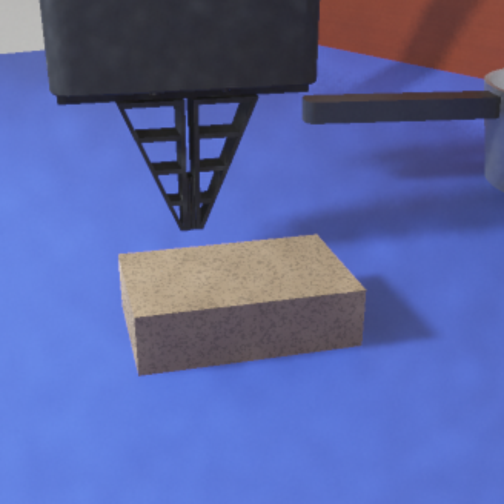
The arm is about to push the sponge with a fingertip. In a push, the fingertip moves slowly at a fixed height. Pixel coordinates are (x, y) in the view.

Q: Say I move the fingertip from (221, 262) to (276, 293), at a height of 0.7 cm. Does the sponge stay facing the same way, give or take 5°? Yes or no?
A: No
